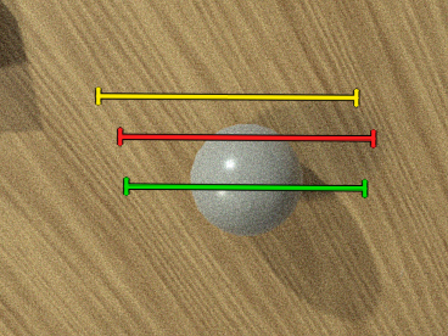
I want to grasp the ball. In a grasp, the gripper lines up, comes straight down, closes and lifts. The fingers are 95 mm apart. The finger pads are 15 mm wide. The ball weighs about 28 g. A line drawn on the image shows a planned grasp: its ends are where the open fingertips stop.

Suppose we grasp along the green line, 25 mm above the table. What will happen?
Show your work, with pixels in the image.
Open fingertips: (126, 186) and (364, 188)
Way in: clear.
The fingers overlap it by 20 mm from their tips.
Width at the pads: 43 mm
Once gripped, the pads press on it about 10° from head-on.
Weight: about 28 g
Center of mass: (246, 180), 2 mm horizontally from the middle of where it's gripped
The pads can hold that.
Answer: It's held firmly, and lifts cleanly.
